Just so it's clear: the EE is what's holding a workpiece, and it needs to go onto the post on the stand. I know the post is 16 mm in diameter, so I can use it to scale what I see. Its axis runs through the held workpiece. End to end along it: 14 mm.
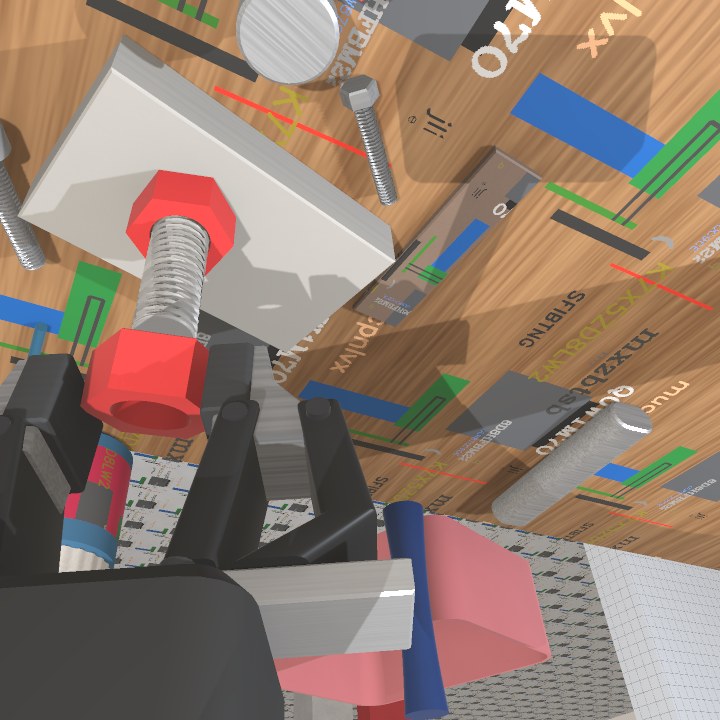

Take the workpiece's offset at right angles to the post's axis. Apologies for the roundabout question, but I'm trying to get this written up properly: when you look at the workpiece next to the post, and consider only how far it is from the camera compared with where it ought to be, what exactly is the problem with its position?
It's too close to the camera
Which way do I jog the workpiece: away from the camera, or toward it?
away
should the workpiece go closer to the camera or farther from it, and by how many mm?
farther from the camera, 9 mm
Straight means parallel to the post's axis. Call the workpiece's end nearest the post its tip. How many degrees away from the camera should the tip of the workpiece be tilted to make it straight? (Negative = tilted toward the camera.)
15°
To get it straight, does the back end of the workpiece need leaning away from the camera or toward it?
Toward the camera
